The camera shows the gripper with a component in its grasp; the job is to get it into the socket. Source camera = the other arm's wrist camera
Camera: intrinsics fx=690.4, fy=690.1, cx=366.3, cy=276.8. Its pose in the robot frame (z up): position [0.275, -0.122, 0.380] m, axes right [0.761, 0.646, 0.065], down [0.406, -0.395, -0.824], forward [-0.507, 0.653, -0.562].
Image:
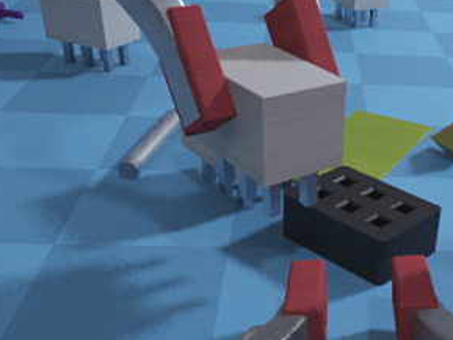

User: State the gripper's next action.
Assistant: Roll the component 10 degrees anticlockwise, as seen from its top. Move the component 28.4 mm to the right and 12.0 mm away from the viewer. Then push it straight in.

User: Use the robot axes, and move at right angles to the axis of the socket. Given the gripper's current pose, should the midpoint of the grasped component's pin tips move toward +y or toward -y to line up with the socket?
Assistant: +y

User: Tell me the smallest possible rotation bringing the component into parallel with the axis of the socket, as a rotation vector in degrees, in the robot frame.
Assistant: [0, 0, 0]

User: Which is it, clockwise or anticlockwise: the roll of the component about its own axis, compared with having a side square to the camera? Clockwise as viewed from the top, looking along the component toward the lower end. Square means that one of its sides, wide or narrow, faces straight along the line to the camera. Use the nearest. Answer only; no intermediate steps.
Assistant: anticlockwise

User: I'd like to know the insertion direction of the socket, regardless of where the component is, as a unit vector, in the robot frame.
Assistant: [0.00, 0.00, -1.00]

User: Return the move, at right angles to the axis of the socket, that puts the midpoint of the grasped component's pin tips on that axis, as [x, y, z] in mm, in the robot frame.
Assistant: [12.6, 28.2, 0.0]
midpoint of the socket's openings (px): (361, 199)
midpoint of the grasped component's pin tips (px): (266, 191)
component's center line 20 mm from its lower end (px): (265, 125)
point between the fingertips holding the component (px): (268, 114)
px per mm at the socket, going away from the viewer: 1.5
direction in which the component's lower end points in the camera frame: [-0.07, 0.82, 0.56]
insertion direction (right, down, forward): [-0.07, 0.82, 0.56]
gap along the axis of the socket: 8.0 mm
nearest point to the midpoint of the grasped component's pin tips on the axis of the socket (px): (363, 176)
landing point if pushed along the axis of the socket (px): (266, 215)
